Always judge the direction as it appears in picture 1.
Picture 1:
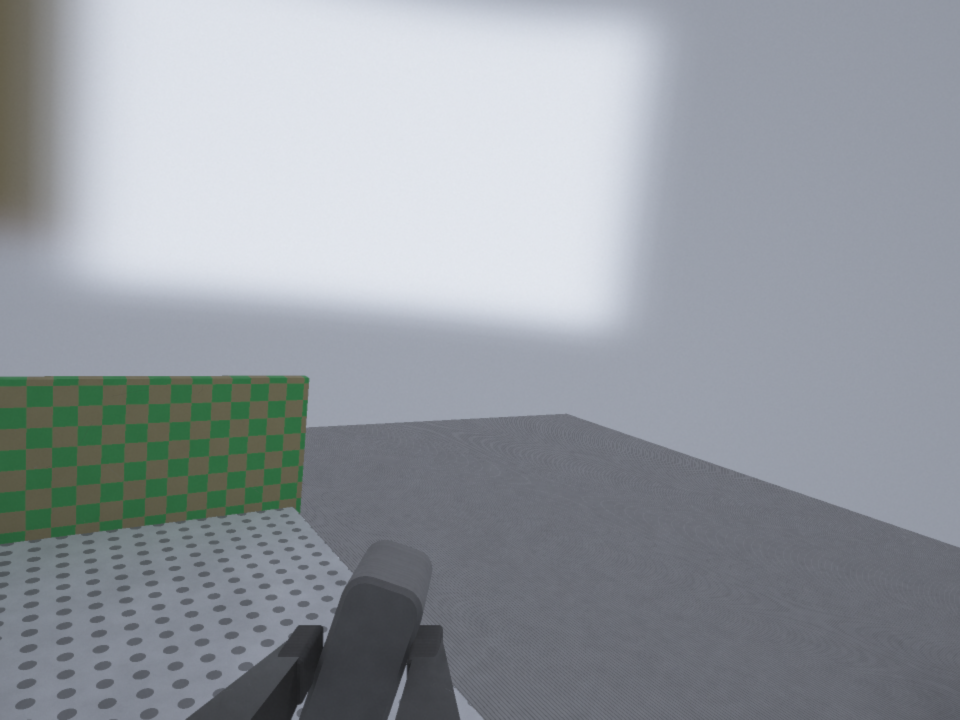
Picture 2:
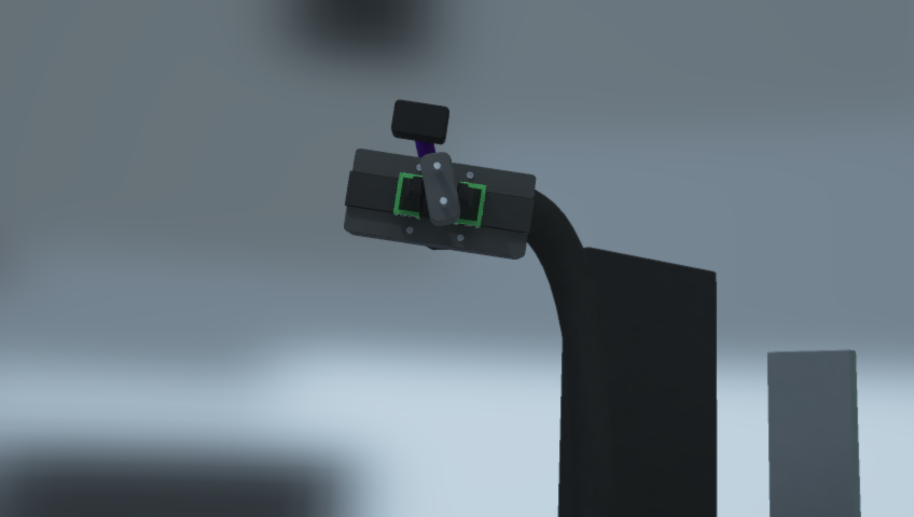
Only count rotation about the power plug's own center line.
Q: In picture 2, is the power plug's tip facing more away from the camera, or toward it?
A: toward
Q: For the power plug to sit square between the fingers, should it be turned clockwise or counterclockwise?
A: counterclockwise
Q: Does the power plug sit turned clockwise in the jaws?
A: yes
